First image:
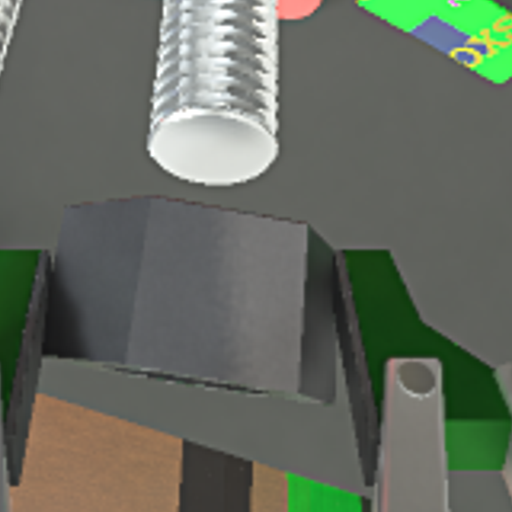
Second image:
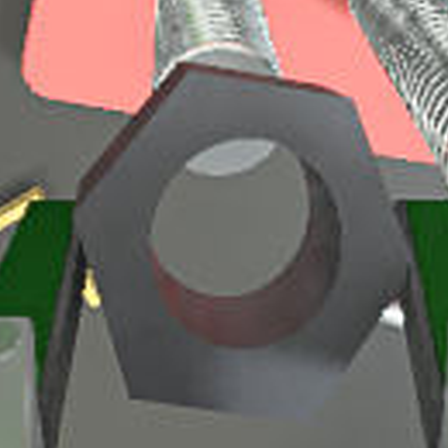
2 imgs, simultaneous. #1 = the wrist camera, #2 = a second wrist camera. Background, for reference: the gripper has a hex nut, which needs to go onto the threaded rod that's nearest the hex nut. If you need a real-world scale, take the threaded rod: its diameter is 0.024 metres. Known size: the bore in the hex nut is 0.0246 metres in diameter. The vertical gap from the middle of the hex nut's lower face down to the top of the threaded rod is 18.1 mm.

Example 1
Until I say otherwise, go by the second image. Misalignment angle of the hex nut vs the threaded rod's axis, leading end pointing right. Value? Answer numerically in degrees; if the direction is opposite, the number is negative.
-6
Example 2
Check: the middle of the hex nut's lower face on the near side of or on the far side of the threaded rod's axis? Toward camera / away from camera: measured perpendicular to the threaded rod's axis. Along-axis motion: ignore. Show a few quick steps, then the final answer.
The second image: leading end at (227, 205), threaded rod at (219, 111)
The first image: leading end at (204, 230), threaded rod at (211, 151)
Let g be the gap along the axis, d the offset away from the second image's camera, and s the offset to the right in the second image
s ≈ -0.3 mm
In the second image it looks 13.2 mm out along the axis: 0.42 g + 0.91 d = 13.2
In the first image it looks 11.9 mm out along the axis: 0.84 g - 0.53 d + 0.06 s = 11.9
Solving: g = 18.1 mm, d = 6.2 mm
Answer: Far side
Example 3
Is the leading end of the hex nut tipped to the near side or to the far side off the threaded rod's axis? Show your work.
If it were straight, the hex nut would be seen about 30° from end-on
It's seen about 14° from end-on
Its back end leans 30 - 14 = 16° to the near side, so its leading end points to the far side
Answer: Far side
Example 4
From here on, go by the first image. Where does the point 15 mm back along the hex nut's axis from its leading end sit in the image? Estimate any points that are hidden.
(191, 338)
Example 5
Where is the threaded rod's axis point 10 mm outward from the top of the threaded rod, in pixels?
(208, 203)
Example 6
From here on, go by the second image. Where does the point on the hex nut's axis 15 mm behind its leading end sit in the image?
(241, 231)
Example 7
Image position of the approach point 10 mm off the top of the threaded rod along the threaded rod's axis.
(223, 139)
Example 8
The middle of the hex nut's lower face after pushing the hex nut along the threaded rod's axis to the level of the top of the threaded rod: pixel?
(221, 147)
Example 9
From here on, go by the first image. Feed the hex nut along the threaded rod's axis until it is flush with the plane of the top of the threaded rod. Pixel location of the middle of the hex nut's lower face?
(210, 130)
